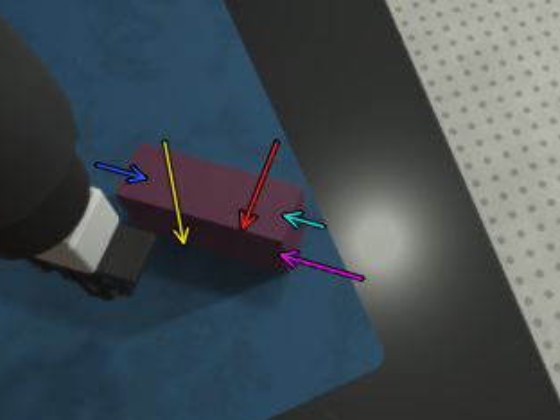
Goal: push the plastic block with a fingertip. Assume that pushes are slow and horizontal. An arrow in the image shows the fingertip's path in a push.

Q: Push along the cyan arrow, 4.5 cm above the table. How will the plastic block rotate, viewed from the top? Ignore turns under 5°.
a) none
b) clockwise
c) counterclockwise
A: a
